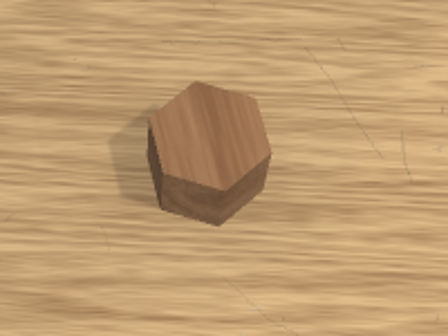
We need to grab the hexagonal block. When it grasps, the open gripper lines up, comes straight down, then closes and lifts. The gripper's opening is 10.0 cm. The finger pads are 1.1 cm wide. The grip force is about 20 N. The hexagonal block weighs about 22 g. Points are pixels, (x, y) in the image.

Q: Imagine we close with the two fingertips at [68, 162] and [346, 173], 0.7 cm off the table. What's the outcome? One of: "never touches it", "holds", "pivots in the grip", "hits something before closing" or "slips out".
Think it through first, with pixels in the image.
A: Way in: clear.
The fingers overlap it by 2.2 cm from their tips.
Width at the pads: 4.1 cm
Once gripped, the pads press on it about 5° from head-on.
Weight: about 22 g
Center of mass: [207, 154], 0.2 cm horizontally from the middle of where it's gripped
The pads can hold that.
Answer: holds
